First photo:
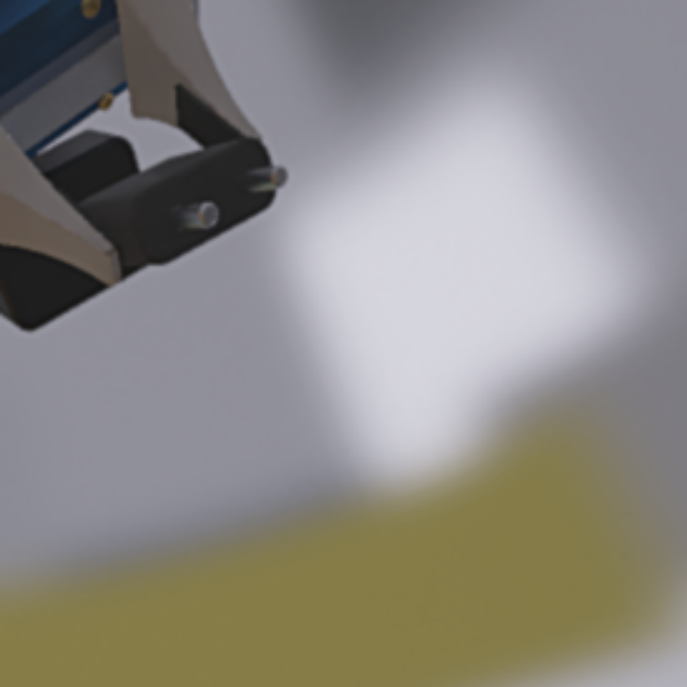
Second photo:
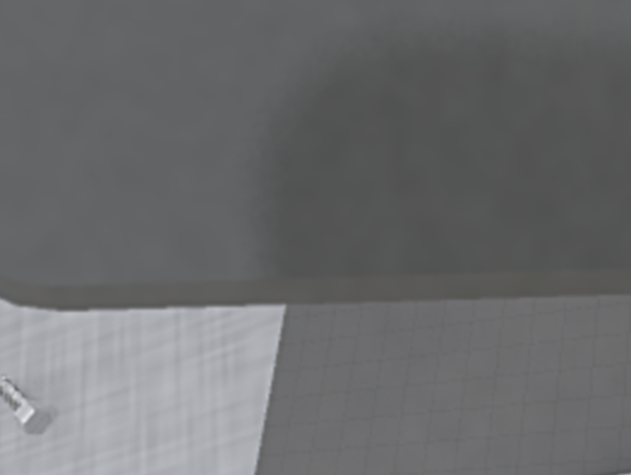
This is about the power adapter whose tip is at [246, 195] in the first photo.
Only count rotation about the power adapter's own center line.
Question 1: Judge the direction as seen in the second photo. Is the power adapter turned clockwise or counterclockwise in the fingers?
counterclockwise
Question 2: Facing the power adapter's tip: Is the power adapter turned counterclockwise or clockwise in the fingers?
clockwise
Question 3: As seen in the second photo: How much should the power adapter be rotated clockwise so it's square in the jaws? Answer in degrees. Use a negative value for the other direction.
8
